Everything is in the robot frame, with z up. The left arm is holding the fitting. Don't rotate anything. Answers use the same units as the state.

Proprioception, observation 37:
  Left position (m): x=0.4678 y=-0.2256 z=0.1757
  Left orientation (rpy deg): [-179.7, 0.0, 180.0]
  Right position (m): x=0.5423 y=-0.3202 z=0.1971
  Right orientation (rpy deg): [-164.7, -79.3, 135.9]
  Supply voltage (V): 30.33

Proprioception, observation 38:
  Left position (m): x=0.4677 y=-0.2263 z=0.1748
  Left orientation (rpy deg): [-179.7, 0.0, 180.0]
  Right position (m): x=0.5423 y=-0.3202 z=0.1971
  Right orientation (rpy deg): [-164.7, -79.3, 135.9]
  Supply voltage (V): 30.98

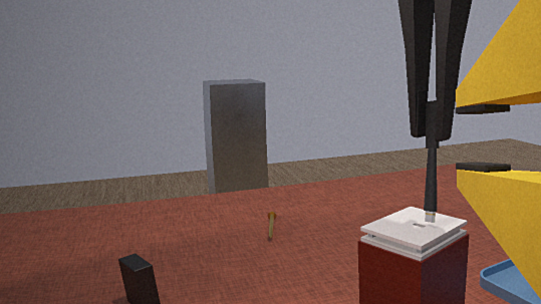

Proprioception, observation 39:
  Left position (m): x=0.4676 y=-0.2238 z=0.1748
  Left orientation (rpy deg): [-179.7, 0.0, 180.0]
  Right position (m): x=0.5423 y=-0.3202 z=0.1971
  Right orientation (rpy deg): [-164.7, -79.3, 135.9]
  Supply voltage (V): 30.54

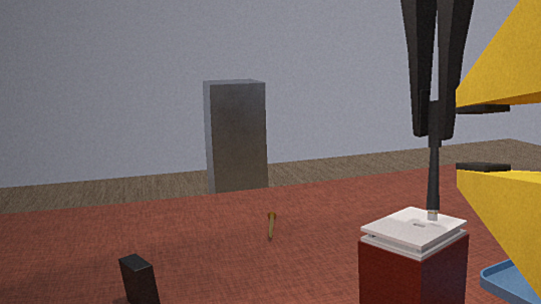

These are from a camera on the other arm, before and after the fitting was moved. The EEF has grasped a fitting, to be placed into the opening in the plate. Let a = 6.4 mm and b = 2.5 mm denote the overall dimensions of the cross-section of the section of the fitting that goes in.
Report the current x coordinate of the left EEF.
0.4676
